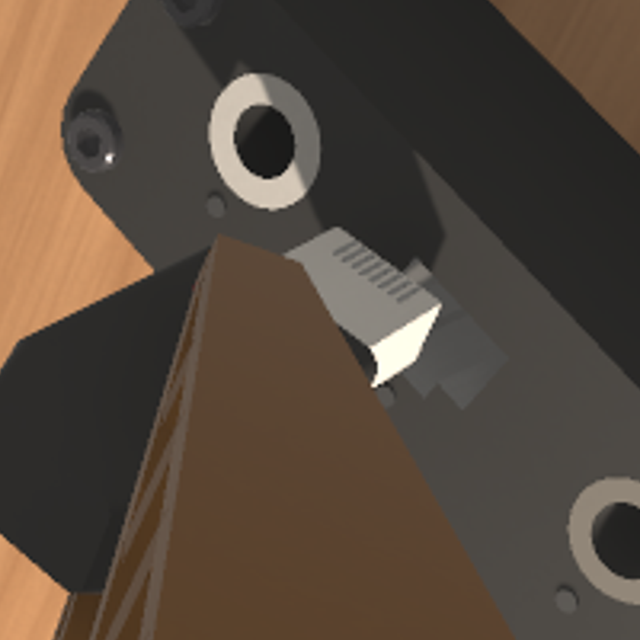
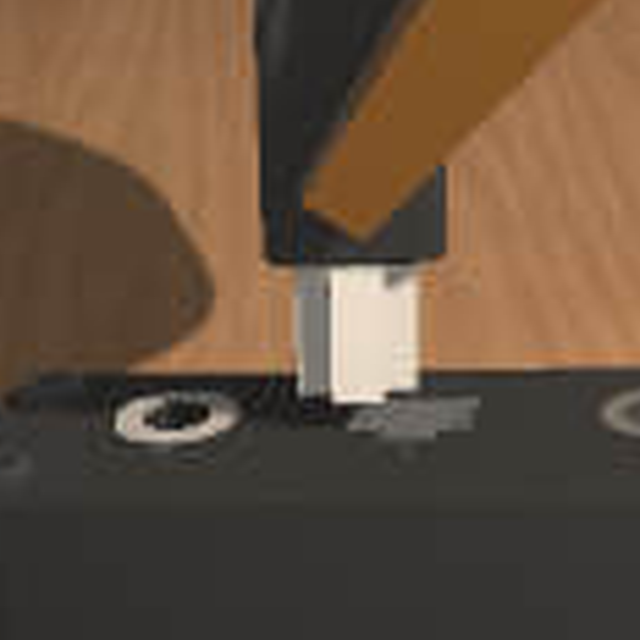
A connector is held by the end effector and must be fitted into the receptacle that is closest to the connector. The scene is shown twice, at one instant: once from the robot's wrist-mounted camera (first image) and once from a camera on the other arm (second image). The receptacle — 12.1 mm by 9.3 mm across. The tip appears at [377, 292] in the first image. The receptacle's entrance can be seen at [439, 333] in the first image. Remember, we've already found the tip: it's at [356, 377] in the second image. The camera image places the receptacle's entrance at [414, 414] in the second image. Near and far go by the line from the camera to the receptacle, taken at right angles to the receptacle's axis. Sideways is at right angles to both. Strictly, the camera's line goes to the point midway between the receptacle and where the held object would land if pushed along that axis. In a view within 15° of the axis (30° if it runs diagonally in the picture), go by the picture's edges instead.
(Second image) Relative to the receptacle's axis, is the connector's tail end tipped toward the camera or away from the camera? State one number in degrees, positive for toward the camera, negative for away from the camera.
5
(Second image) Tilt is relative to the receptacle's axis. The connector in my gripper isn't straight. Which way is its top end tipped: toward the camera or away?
Toward the camera.
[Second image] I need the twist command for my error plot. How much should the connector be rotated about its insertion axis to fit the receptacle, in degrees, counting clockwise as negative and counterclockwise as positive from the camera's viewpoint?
-11°
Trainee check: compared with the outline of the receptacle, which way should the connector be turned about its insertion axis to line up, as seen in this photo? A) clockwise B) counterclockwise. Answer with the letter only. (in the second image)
A
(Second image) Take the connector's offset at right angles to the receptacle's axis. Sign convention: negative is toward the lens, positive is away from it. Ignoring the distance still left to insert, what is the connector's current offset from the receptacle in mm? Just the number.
1
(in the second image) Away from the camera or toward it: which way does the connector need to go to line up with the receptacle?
toward
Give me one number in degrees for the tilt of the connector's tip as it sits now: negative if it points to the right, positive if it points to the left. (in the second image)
+3°
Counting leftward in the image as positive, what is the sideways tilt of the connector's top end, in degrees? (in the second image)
-3°
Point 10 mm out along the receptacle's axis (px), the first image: [376, 362]
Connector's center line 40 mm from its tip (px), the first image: [73, 472]
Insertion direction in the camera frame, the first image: [0.57, -0.20, 0.80]
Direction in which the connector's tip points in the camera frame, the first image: [0.56, -0.30, 0.77]
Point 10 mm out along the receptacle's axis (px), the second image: [407, 318]
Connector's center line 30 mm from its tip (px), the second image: [350, 94]
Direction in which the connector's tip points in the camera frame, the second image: [0.01, 0.95, 0.32]
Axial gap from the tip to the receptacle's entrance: 4 mm
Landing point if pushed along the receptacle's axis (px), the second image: [358, 412]
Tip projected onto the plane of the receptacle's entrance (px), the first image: [400, 283]
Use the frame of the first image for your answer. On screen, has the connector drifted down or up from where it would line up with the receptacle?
Up
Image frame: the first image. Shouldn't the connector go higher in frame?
No
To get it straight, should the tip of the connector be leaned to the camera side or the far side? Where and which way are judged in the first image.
Lean it 3° to the far side.
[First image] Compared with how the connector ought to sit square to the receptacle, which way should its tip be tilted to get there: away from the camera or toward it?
Away from the camera
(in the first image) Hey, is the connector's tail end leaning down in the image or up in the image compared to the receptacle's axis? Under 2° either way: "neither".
Down
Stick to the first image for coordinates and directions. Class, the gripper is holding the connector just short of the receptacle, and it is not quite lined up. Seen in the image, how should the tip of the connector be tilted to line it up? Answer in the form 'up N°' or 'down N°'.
down 5°
